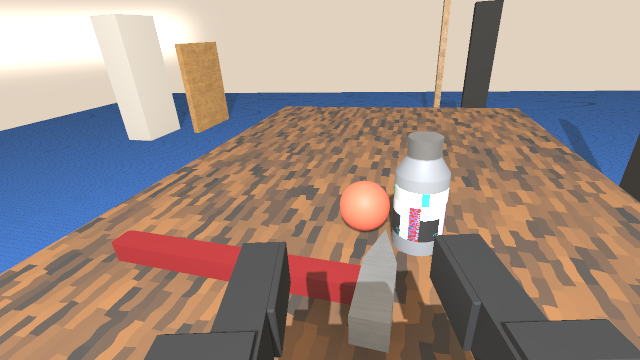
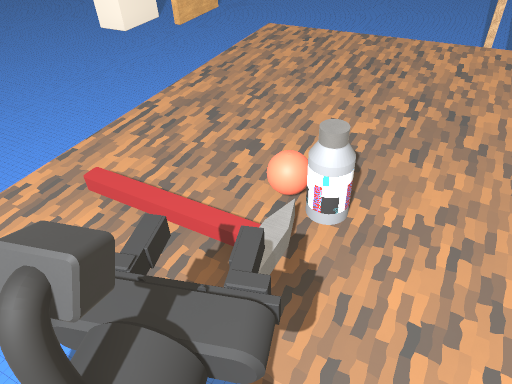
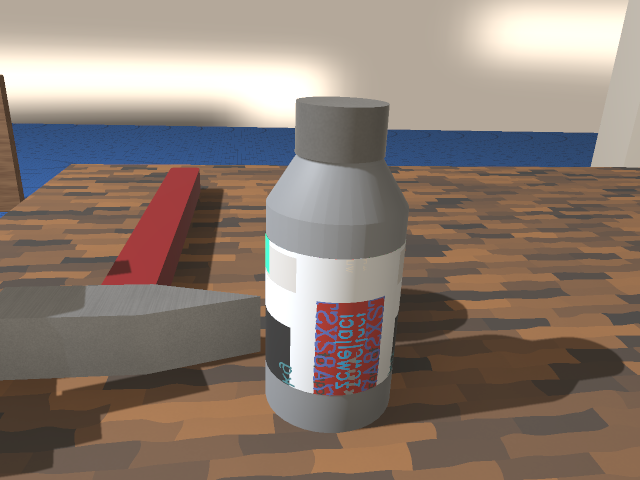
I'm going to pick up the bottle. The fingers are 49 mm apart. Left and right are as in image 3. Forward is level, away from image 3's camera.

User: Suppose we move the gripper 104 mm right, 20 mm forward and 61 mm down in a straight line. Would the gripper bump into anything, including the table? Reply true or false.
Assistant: false
